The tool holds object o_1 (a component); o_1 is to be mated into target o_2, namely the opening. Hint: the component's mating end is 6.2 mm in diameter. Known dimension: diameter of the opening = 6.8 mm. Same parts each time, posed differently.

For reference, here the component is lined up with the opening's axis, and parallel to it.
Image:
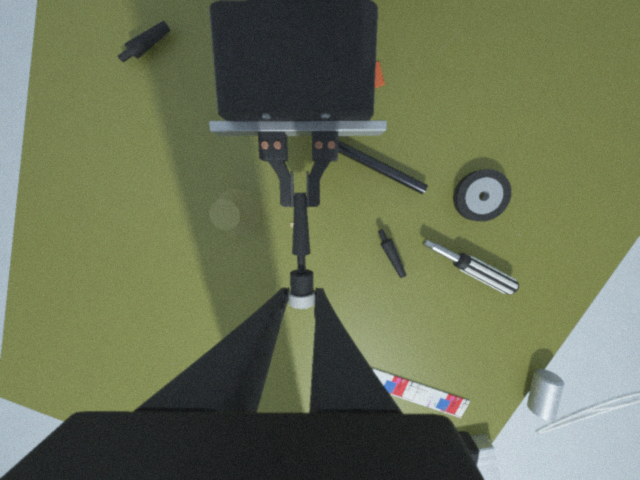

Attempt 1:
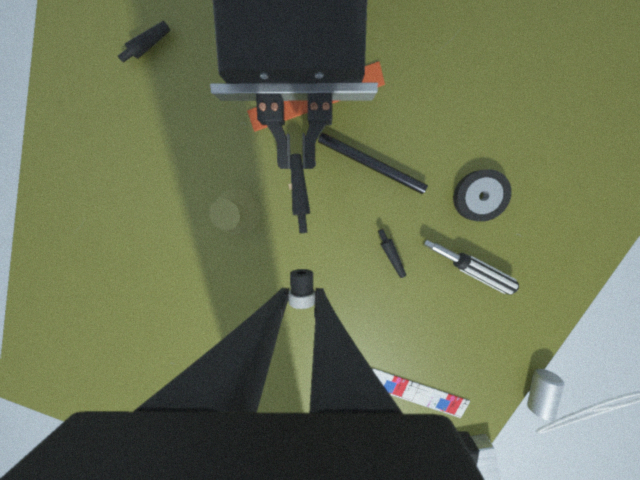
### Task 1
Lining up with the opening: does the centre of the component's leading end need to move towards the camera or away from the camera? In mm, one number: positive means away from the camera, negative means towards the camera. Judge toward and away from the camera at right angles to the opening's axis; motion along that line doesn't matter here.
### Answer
-4.0

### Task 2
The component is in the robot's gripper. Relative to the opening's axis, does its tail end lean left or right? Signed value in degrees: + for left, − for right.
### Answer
5

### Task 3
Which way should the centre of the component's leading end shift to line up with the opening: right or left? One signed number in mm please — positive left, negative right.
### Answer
1.9

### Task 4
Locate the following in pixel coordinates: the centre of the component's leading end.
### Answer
(303, 233)

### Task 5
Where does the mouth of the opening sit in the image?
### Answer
(301, 272)

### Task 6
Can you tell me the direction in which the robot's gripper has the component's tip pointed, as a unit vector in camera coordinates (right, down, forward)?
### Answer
[0.10, 0.99, -0.01]

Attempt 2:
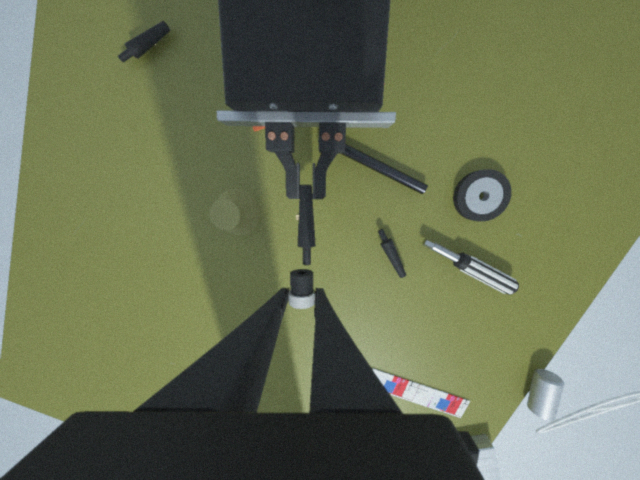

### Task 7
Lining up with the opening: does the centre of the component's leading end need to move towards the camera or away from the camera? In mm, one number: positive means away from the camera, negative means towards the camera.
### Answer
-1.2

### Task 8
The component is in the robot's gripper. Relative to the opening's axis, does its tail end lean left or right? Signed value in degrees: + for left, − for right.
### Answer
0

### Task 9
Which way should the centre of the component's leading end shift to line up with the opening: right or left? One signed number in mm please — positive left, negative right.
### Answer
4.0

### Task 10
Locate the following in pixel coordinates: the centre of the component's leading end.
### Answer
(306, 264)

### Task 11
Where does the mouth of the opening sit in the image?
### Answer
(301, 272)

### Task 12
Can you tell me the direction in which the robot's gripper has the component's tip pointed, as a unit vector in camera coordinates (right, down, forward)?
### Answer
[0.00, 0.98, 0.21]

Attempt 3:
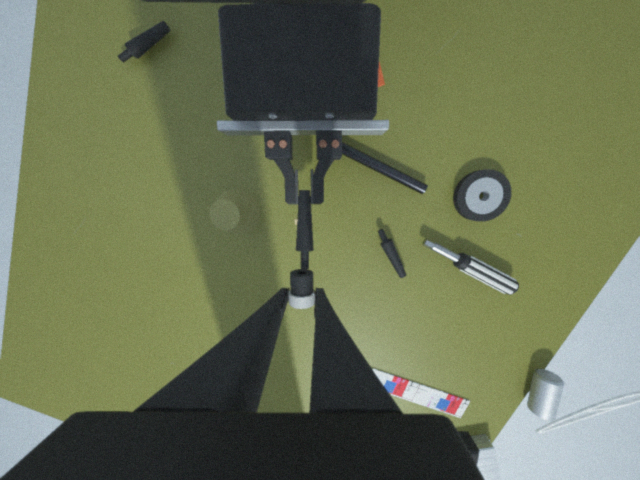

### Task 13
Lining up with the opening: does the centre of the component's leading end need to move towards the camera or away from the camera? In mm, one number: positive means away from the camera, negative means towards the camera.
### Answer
-2.4

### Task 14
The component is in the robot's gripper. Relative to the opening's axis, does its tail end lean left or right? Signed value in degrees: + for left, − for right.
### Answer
-1

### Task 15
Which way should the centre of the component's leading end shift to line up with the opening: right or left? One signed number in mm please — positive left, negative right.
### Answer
2.3

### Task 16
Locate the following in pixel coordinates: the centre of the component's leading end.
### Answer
(304, 268)

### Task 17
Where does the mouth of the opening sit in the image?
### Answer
(301, 272)

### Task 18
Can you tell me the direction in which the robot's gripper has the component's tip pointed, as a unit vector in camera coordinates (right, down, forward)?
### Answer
[-0.01, 0.99, 0.16]

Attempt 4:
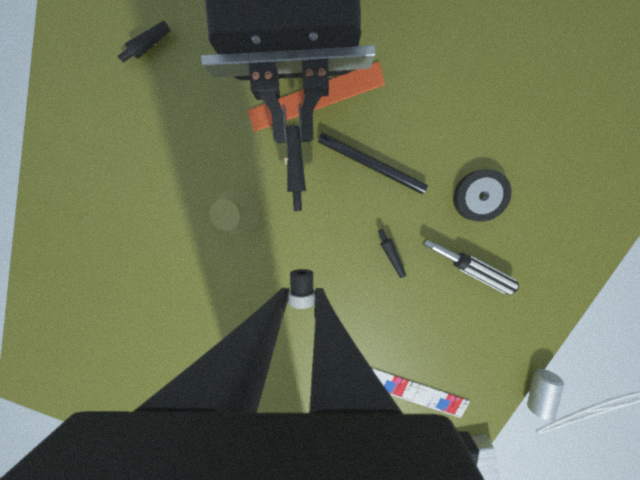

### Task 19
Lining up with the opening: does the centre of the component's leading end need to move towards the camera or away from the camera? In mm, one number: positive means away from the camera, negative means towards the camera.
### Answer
-3.5

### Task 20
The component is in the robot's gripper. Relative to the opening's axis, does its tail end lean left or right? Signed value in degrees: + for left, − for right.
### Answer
2

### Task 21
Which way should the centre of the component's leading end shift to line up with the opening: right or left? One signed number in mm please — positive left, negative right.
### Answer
-1.9

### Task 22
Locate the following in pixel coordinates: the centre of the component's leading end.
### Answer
(297, 211)

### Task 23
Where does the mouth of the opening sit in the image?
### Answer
(301, 272)

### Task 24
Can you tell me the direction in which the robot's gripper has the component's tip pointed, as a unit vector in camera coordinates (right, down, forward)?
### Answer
[0.05, 0.99, 0.12]

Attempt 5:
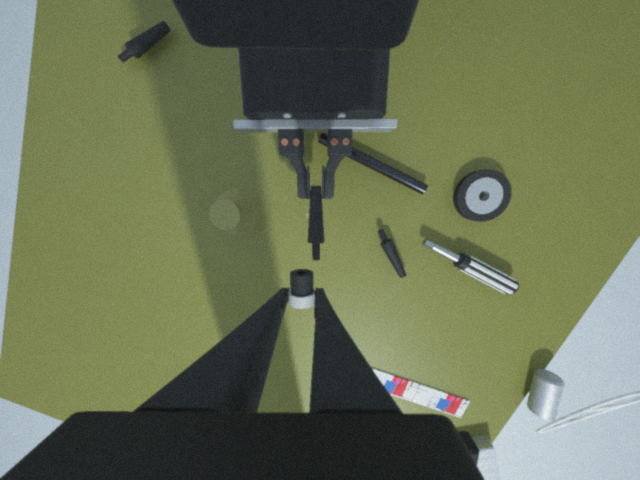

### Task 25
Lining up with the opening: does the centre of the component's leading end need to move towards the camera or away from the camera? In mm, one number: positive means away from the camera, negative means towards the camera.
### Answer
-14.1

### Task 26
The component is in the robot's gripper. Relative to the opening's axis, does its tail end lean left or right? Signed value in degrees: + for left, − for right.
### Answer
0

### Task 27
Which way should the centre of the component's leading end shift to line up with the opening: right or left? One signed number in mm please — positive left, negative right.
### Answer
11.3

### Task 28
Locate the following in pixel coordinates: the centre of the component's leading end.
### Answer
(316, 259)

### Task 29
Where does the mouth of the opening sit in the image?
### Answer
(301, 272)

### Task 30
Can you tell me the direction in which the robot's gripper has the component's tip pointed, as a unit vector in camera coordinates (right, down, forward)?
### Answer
[0.00, 0.98, 0.18]

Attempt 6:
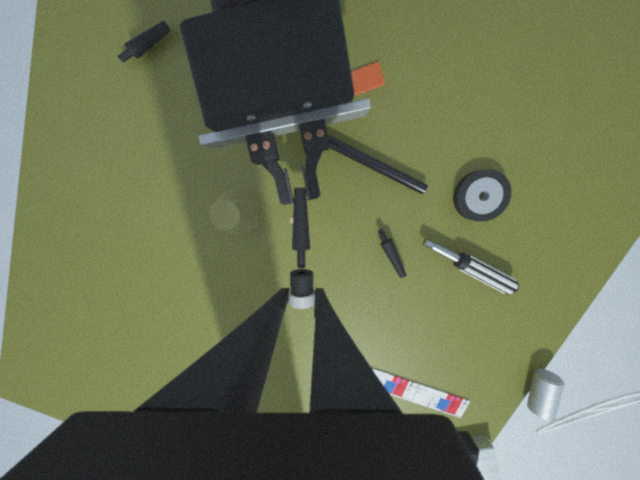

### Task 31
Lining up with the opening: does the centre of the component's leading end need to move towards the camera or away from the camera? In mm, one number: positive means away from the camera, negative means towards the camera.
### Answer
-0.1

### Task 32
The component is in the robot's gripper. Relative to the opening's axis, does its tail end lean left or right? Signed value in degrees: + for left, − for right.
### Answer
0

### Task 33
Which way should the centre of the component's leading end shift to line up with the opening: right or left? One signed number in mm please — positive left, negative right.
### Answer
0.0

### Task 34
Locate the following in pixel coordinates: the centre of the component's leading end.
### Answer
(301, 267)

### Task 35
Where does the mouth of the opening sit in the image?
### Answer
(301, 272)

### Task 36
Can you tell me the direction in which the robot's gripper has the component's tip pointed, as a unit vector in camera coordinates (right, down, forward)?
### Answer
[0.00, 0.98, 0.20]

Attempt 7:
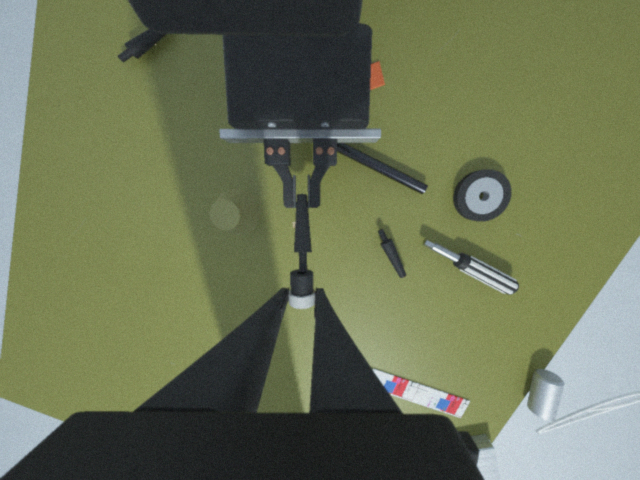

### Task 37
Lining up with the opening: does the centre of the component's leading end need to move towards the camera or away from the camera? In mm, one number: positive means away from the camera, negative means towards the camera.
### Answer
0.4

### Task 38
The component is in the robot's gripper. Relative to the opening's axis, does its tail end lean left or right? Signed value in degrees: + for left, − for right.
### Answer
0

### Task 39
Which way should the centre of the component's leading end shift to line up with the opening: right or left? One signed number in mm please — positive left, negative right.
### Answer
1.1

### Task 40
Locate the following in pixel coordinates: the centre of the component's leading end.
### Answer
(303, 271)

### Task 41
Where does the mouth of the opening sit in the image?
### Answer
(301, 272)

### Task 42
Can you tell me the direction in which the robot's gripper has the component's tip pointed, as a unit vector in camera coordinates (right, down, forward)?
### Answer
[0.02, 1.00, -0.07]
